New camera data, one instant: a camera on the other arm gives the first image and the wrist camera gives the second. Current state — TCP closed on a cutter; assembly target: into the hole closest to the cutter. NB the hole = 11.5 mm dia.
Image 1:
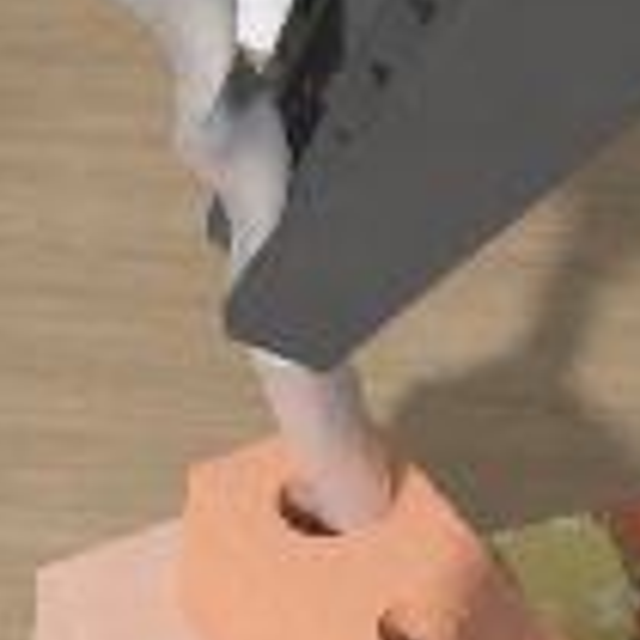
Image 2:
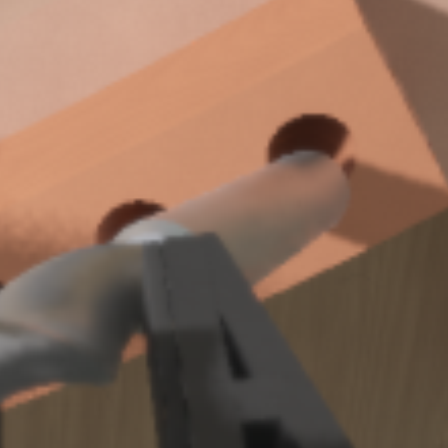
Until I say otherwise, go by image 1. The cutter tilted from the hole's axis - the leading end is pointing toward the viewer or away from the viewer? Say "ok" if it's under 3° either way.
away
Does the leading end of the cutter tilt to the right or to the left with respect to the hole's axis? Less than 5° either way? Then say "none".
right
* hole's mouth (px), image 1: (318,504)
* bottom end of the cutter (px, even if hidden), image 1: (351,496)
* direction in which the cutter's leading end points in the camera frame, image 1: [0.31, 0.43, 0.85]
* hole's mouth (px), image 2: (311,155)
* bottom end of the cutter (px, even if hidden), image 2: (310,192)
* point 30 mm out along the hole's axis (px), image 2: (334,270)
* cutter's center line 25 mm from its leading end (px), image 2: (250,227)
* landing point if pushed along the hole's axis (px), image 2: (308,185)
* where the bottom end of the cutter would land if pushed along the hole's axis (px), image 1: (349,506)
